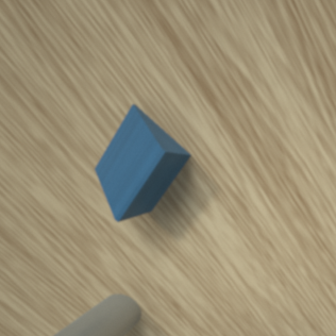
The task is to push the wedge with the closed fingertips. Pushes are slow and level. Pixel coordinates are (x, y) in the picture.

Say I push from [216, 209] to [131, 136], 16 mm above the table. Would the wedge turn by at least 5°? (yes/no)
yes
